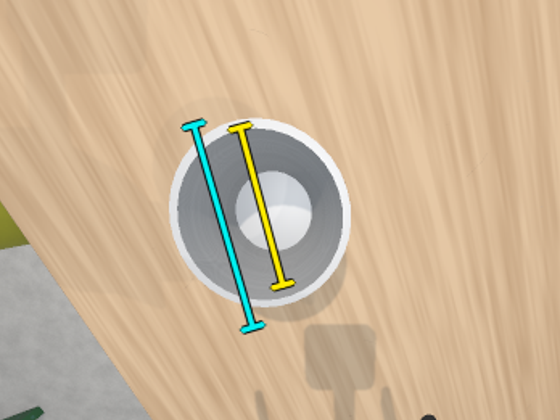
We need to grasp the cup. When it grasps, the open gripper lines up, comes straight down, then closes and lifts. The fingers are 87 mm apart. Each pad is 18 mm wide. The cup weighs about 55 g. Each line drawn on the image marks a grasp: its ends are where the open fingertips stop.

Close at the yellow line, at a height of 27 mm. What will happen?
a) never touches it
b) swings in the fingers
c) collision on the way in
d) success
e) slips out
d
